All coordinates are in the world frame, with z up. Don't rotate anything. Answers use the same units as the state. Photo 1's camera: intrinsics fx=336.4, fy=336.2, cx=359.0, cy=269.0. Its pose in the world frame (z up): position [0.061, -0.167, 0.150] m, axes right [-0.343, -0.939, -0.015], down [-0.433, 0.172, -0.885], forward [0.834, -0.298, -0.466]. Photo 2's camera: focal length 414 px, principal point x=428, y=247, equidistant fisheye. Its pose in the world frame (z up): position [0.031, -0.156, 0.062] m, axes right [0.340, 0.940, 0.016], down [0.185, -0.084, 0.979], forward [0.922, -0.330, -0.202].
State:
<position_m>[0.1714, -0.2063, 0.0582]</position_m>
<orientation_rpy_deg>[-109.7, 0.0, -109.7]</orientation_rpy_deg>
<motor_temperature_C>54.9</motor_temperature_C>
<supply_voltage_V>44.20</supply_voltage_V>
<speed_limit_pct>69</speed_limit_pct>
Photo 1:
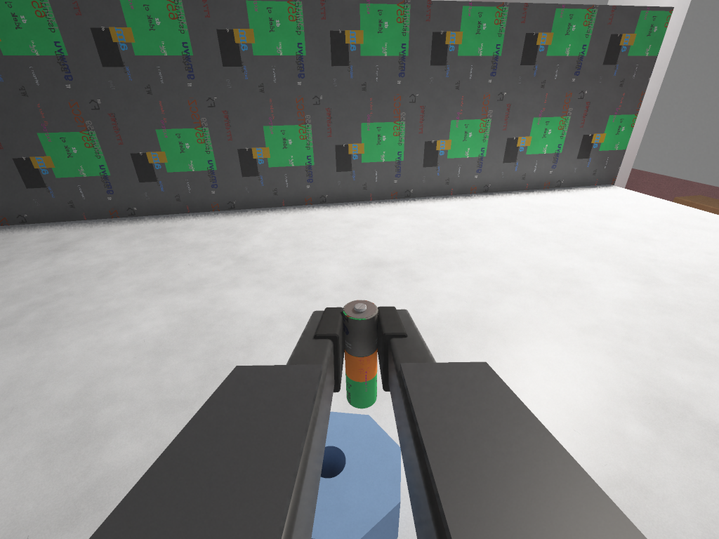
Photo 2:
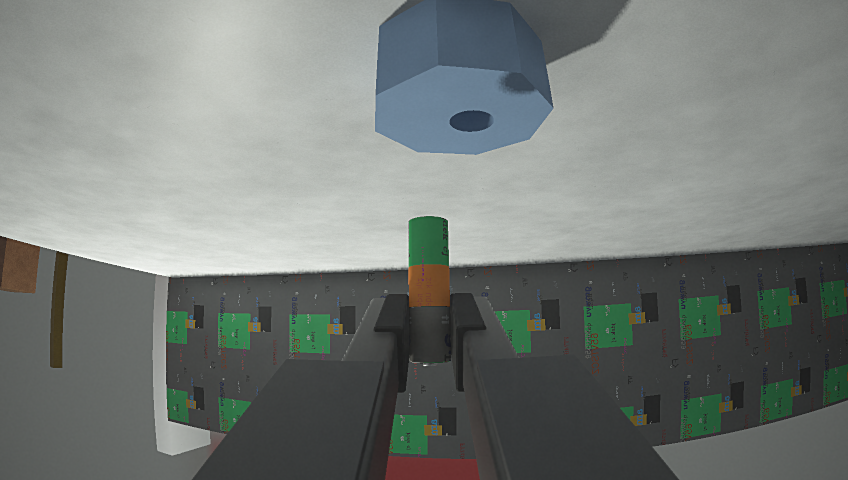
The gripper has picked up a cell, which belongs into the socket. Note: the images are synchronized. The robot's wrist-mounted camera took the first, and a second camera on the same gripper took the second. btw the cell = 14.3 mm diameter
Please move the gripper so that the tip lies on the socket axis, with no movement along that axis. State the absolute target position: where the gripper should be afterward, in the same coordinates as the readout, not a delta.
[0.1693, -0.1877, 0.0582]
